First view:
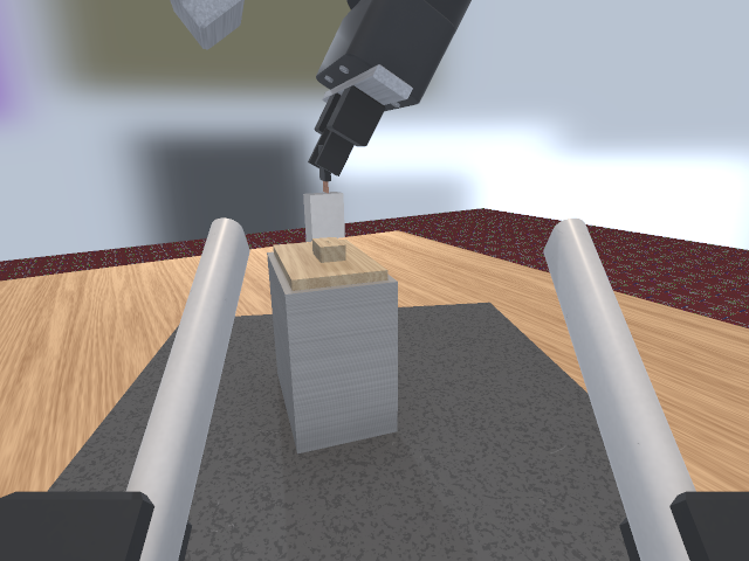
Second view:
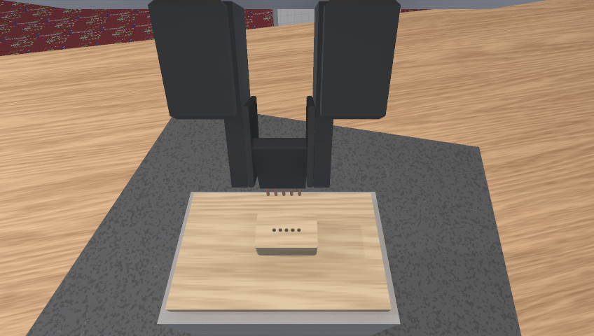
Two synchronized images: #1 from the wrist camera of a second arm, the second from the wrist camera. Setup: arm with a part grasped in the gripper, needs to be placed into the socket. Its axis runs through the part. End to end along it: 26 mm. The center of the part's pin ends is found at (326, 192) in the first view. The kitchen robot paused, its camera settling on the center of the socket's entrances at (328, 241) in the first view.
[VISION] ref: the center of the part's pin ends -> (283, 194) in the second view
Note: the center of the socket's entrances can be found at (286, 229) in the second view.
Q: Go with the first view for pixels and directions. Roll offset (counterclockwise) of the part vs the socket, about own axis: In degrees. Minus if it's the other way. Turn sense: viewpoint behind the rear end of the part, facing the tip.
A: 0.0
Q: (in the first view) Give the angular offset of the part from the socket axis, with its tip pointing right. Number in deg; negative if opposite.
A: 0.3
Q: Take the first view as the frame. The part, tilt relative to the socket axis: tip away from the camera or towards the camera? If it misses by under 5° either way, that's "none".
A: none
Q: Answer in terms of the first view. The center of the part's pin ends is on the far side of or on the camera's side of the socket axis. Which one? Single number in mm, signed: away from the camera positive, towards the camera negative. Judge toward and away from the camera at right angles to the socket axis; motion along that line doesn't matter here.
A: 0.0
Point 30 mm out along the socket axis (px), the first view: (325, 190)
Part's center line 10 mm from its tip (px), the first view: (325, 174)
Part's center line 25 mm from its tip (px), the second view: (279, 145)
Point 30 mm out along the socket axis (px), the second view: (283, 192)
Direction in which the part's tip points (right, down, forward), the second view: [0.00, 0.57, 0.82]
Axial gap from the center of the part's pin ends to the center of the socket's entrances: 28.9 mm
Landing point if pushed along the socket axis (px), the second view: (286, 229)
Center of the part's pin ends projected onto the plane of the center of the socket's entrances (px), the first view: (328, 241)
